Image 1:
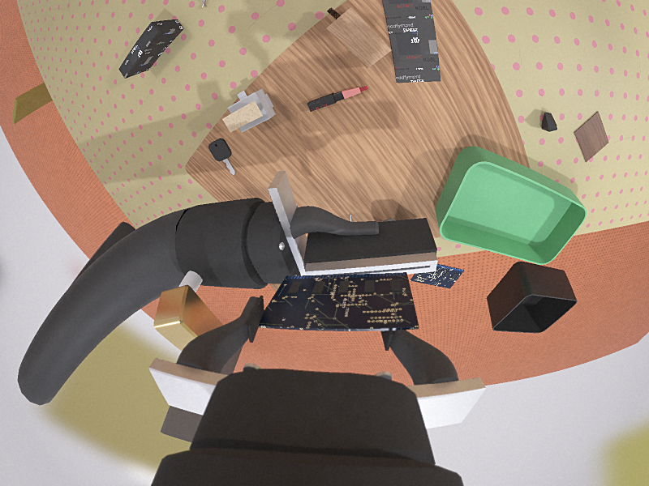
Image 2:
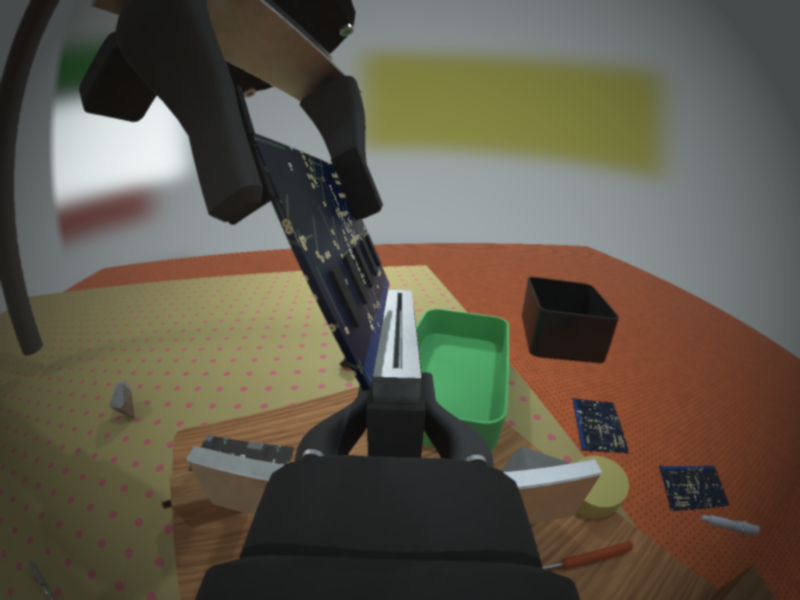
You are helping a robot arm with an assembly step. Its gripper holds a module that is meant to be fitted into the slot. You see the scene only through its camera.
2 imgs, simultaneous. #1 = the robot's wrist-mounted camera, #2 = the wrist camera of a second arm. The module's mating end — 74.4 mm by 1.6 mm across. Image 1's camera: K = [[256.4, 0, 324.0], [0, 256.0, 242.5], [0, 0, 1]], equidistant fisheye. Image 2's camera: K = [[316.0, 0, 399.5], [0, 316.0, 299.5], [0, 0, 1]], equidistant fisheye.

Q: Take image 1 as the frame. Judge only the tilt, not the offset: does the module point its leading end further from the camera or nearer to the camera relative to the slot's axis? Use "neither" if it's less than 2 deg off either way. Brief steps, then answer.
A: If it were straight, the module would be seen about 52° from end-on
It's seen about 29° from end-on
Its rear end leans 52 - 29 = 23° nearer to the camera, so its leading end points further from the camera
Answer: further
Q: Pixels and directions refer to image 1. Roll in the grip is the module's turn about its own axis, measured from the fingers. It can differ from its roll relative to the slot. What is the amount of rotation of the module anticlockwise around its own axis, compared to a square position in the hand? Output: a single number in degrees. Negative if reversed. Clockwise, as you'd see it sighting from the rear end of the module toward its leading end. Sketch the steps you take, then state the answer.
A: Across its leading end, its midline runs from (289, 276) to (404, 273)
Square in the fingers, that would run from (288, 268) to (403, 282)
So it's rolled about 10° anticlockwise
Answer: 10
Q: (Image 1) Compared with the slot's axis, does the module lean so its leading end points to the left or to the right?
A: right
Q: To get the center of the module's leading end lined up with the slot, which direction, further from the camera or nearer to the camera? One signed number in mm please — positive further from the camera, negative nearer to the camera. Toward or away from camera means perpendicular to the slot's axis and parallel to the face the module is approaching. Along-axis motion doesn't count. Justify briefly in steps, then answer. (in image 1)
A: Image 1: leading end at (344, 275), slot at (371, 272)
Image 2: leading end at (381, 318), slot at (399, 318)
Let g be the gap along the axis, d the offset away from image 1's camera, and s the offset to the right in image 1
s ≈ -16.7 mm
In image 1 it looks 0.8 mm out along the axis: 0.78 g + 0.63 d + 0.04 s = 0.8
In image 2 it looks -5.3 mm across the axis (right is positive): 1.0 d + 0.06 s = -5.3
Solving: g = 5.4 mm, d = -4.3 mm
Answer: 4.3
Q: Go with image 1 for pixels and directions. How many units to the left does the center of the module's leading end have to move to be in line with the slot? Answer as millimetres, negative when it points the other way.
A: -16.7
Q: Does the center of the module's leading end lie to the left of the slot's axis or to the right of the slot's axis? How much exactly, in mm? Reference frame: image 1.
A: left, 16.7 mm
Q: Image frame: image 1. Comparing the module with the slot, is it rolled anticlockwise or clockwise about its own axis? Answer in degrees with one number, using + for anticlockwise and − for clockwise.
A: -1
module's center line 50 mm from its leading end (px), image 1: (332, 328)
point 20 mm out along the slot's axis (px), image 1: (373, 298)
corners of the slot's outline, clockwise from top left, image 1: (315, 275), (428, 265), (427, 267), (316, 277)
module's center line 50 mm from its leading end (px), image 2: (311, 159)
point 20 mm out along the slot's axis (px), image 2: (401, 261)
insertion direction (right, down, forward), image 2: [-0.03, 0.96, 0.26]
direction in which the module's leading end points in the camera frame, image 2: [0.37, 0.88, 0.29]
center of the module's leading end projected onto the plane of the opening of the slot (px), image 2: (381, 335)
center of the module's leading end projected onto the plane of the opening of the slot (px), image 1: (345, 268)
